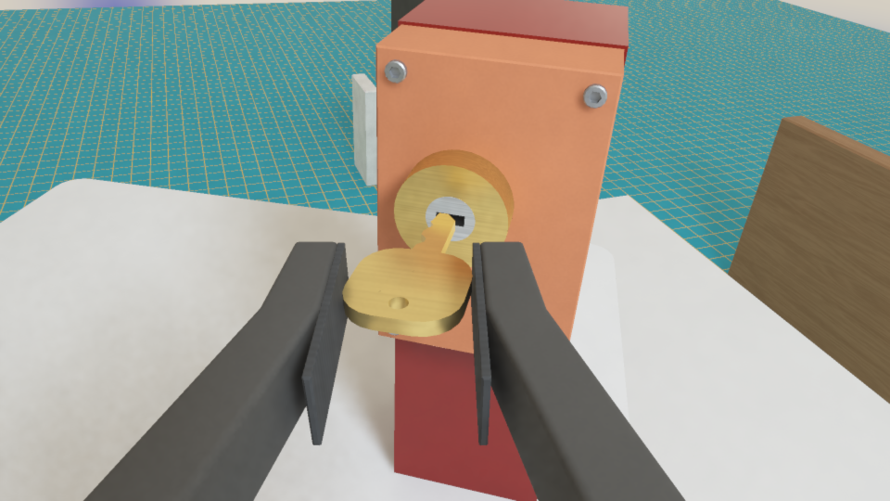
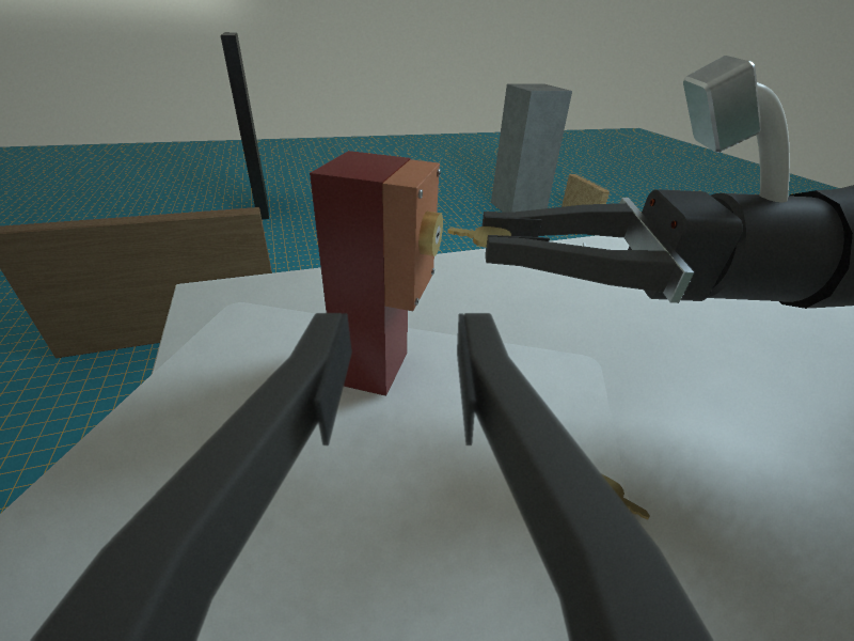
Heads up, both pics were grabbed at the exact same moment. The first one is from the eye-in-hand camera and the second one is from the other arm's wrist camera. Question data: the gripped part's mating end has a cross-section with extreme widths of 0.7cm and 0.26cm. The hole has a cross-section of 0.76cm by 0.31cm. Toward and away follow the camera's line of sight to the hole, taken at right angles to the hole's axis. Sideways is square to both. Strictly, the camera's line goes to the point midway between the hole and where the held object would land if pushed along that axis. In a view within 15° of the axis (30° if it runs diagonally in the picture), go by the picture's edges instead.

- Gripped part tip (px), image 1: [443, 218]
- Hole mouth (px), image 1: [450, 219]
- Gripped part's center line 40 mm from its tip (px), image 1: [395, 316]
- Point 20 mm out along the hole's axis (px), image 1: [430, 260]
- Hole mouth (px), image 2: [437, 234]
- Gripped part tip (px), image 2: [448, 230]
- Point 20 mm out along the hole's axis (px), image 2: [465, 239]
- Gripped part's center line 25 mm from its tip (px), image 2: [483, 236]
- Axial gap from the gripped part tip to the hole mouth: 7.1 mm
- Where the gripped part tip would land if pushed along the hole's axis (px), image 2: [438, 229]
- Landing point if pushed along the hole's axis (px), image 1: [450, 204]
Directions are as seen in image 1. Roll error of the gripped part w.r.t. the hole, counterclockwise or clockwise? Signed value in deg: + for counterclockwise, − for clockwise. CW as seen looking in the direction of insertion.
3
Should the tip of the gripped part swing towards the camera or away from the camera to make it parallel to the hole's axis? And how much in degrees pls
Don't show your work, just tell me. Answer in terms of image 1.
0 degrees
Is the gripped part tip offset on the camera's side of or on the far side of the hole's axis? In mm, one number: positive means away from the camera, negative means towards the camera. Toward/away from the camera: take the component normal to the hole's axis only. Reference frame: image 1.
-3.9
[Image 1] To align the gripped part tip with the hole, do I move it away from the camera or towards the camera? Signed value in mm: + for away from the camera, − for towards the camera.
3.9
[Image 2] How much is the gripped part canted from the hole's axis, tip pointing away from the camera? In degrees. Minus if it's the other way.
0
